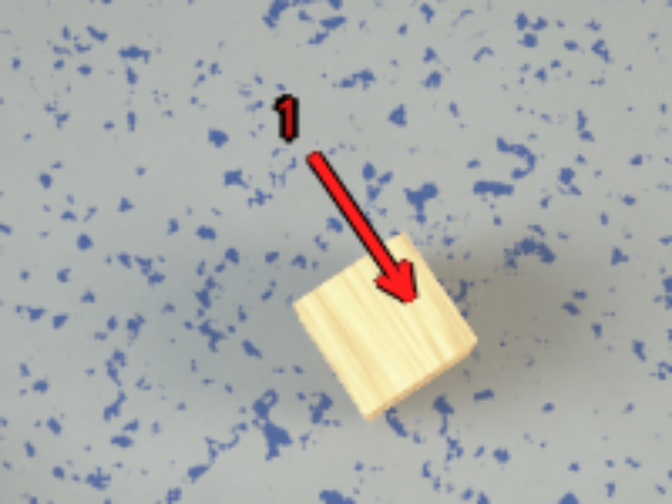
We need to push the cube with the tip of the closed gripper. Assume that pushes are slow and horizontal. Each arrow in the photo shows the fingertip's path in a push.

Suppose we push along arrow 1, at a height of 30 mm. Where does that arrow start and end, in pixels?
From [314, 157] to [408, 295]

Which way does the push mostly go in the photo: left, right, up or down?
down

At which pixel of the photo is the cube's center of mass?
[385, 330]

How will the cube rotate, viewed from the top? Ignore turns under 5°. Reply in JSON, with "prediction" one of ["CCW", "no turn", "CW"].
{"prediction": "CW"}
